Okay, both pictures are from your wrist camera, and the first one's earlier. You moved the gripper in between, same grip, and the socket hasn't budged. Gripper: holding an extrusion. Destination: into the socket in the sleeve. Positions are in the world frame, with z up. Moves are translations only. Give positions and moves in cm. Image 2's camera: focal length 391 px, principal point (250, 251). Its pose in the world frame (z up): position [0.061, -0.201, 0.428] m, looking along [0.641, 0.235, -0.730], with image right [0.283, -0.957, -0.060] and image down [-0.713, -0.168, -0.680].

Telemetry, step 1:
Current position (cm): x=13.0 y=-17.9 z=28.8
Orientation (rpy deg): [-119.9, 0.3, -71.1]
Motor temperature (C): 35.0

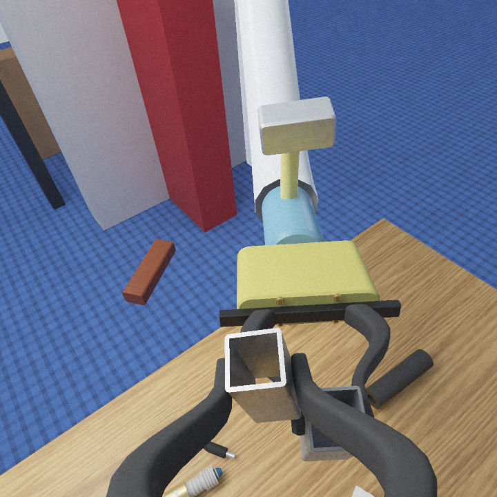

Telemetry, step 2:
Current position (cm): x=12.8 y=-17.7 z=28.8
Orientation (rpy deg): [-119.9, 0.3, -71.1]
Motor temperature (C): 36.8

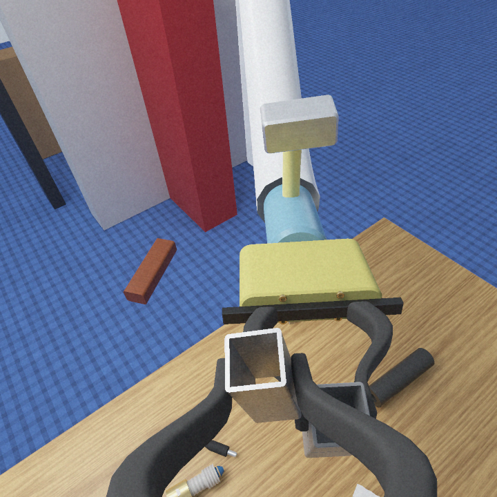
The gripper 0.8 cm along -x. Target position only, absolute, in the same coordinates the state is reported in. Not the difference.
x=12.0 y=-17.7 z=28.8
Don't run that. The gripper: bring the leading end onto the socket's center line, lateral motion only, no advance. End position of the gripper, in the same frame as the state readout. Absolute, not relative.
x=12.9 y=-20.5 z=28.6
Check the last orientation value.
[-119.9, 0.3, -71.1]
